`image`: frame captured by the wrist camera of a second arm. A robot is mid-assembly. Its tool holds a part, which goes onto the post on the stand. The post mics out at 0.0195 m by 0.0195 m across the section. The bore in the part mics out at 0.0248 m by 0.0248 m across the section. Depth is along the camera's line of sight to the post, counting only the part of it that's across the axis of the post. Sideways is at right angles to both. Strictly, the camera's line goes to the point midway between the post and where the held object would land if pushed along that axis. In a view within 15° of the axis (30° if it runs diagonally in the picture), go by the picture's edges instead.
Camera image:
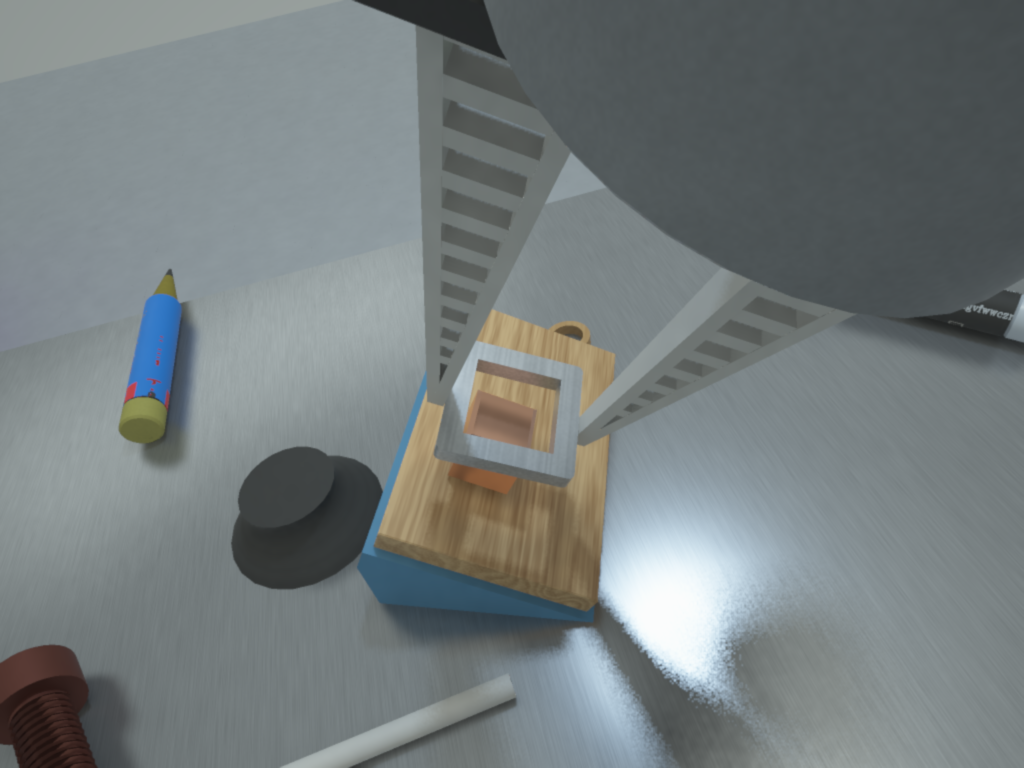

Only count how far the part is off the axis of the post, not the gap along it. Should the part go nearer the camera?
No
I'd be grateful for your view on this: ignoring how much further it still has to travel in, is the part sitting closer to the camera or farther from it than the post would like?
closer
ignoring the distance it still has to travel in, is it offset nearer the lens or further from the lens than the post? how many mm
nearer the lens, 4.7 mm
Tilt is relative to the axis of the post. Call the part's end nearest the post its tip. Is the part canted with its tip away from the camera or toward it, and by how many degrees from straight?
Tip away from the camera, 7°
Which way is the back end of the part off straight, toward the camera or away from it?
Toward the camera, by 7°.
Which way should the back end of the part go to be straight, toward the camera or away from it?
Away from the camera, by 7°.
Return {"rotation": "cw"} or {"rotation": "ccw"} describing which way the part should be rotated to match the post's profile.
{"rotation": "cw"}
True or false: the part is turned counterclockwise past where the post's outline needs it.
True
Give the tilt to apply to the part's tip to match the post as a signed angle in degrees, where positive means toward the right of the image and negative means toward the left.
-2°
